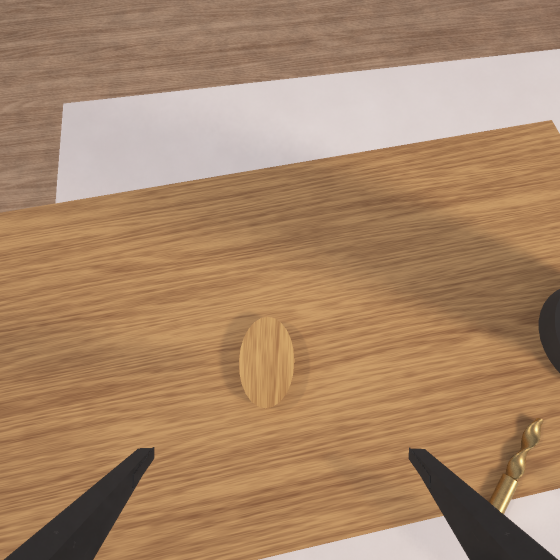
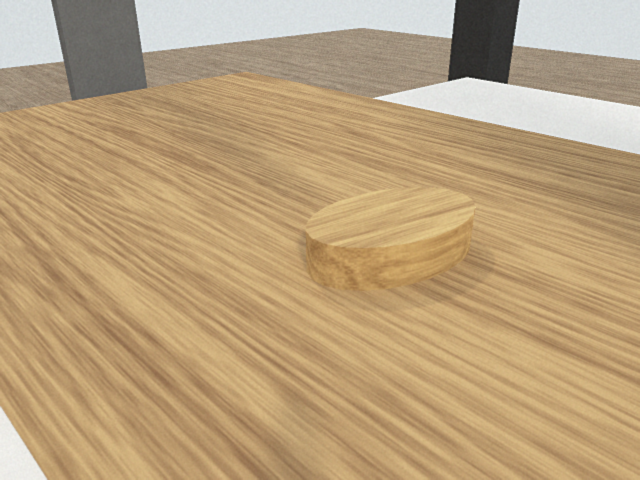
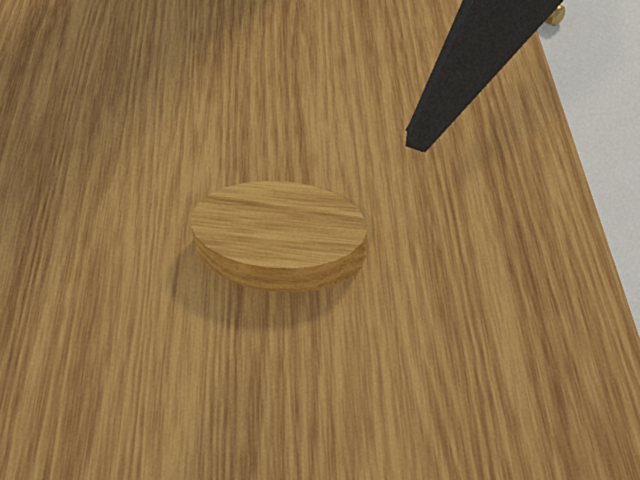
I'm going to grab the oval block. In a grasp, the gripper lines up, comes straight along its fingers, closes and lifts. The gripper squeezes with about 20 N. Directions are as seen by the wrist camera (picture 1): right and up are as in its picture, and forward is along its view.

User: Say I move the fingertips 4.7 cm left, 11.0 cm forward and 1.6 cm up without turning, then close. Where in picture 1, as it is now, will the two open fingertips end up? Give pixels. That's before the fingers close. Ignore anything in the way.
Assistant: (144, 357) and (289, 357)

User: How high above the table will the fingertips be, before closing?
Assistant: 0.9 cm

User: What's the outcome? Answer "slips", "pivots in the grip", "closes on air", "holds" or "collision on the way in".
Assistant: collision on the way in
